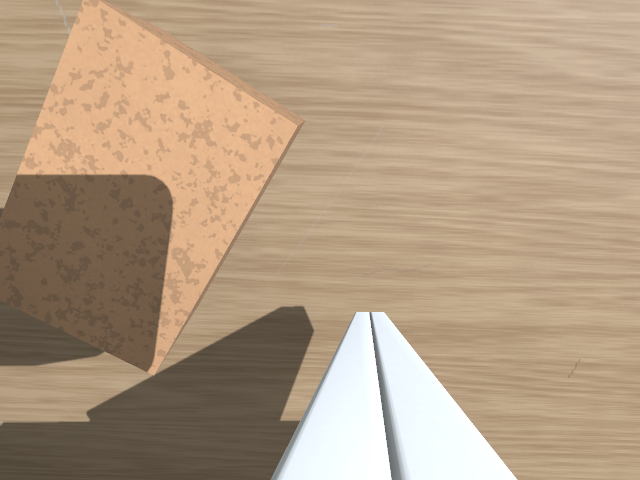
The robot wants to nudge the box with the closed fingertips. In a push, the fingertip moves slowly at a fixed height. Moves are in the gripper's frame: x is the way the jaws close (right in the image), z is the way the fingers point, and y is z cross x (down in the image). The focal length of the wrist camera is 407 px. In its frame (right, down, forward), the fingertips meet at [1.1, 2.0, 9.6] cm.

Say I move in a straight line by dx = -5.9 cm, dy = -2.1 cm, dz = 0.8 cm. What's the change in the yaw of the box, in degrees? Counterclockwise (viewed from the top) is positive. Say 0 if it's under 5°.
-41

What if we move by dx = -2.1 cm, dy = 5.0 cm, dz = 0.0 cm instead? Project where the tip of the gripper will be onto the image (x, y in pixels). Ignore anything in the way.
[291, 430]
